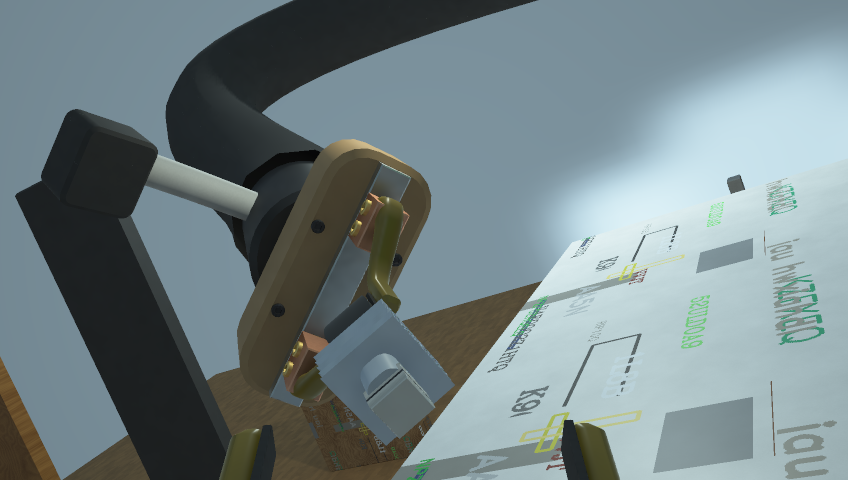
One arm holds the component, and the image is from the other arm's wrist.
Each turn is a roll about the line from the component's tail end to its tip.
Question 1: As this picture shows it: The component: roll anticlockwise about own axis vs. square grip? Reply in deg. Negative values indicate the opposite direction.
-25
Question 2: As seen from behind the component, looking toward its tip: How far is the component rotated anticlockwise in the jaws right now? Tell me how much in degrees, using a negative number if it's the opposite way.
25
